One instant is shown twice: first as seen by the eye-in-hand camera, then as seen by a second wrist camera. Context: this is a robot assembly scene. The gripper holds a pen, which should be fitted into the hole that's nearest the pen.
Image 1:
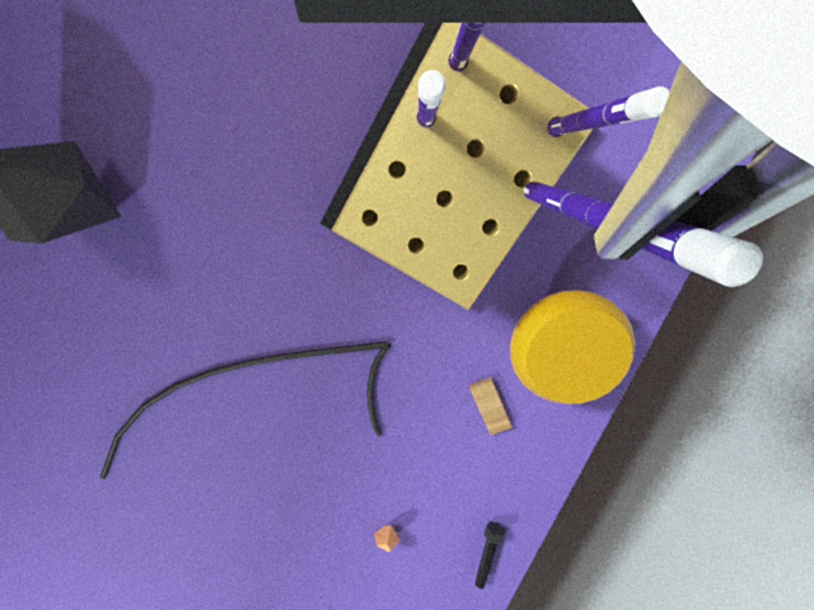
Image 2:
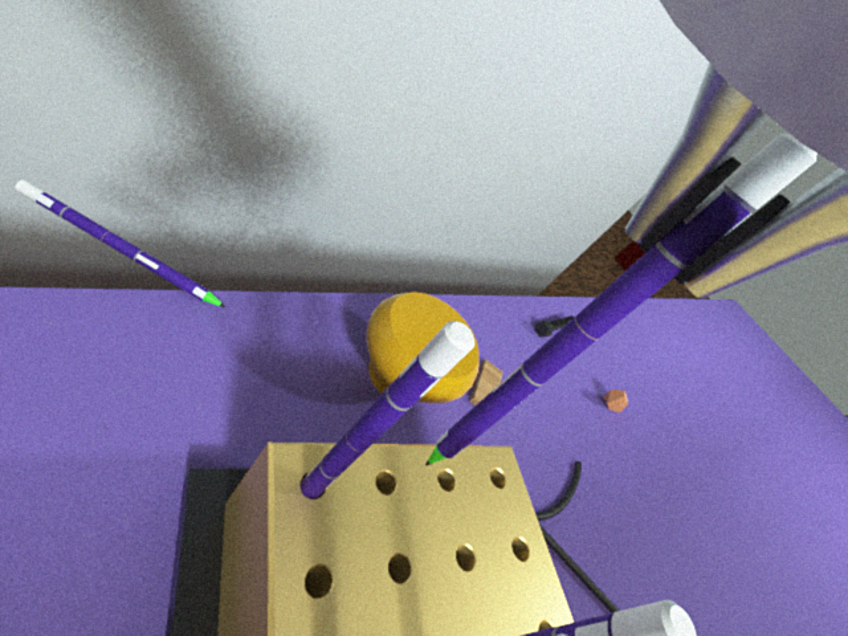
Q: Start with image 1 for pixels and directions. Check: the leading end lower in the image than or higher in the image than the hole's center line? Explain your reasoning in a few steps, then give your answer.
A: Leading end at (524, 187), hole at (522, 179)
Gap along the axis ≈ 20.9 mm
Pushed straight in, it lands at (514, 185)
Its miss has a component of 6.1 px down in the image
Scale that way ≈ 2.08 px/mm
Offset = 6.1 / 2.08 = 2.9 mm
=> lower
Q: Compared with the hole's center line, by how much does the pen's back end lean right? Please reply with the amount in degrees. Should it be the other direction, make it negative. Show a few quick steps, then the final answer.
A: Leading end at (524, 187)
50 mm back along its center line: (564, 202)
If it were straight, that would be at (560, 196)
The difference has a component of 5.1 px right
At about 2.98 px/mm, that's 5.1 / 2.98 = 1.7 mm
Its back end leans asin(1.7 / 50) = 2° that way, so its leading end points left
=> 2
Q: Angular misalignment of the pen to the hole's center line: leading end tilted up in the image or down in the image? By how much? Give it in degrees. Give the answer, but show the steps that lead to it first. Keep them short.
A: Leading end at (524, 187)
50 mm back along its center line: (564, 202)
If it were straight, that would be at (560, 196)
The difference has a component of 5.5 px down in the image
At about 3.03 px/mm, that's 5.5 / 3.03 = 1.8 mm
Its back end leans asin(1.8 / 50) = 2° that way, so its leading end points up in the image
=> 2 deg up
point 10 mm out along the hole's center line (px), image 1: (527, 179)
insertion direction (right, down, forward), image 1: [0.03, -0.31, 0.95]
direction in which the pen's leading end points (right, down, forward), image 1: [0.00, -0.34, 0.94]
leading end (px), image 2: (426, 464)
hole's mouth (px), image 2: (386, 482)
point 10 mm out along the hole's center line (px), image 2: (399, 472)
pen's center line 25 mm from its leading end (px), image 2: (467, 429)
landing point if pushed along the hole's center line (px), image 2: (397, 486)
